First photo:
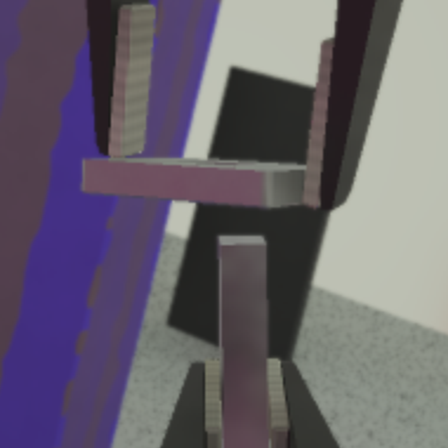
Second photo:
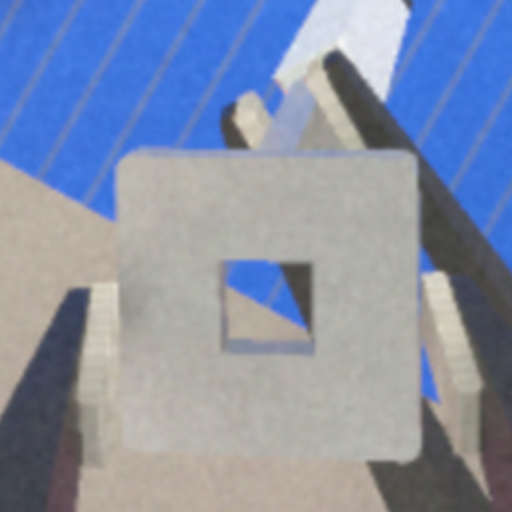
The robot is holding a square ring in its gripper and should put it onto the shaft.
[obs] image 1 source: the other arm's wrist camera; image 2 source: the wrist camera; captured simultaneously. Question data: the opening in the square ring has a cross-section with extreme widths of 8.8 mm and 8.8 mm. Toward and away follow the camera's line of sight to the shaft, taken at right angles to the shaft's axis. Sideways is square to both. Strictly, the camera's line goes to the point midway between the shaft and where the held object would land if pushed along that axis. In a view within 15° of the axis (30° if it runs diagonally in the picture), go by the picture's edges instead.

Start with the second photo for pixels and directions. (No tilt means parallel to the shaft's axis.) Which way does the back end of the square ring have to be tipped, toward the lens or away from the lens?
Away from the lens
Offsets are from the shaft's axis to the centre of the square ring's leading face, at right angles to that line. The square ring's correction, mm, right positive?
-3 mm
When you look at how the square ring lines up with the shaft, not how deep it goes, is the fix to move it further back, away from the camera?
No
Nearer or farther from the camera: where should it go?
nearer
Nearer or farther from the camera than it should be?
farther
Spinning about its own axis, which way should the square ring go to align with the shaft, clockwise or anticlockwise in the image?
It should go anticlockwise.
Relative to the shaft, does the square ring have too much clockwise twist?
Yes.
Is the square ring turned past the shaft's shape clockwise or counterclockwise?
clockwise
